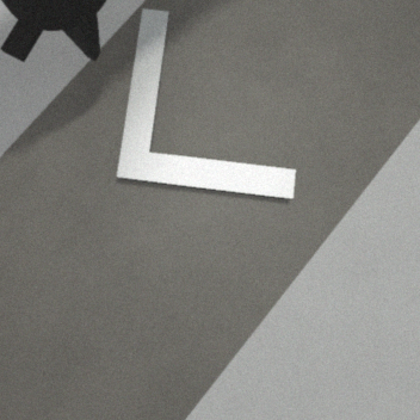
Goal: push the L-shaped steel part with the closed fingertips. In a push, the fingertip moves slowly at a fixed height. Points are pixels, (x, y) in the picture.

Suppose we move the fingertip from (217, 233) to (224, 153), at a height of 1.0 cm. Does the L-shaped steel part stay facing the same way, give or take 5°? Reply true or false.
false
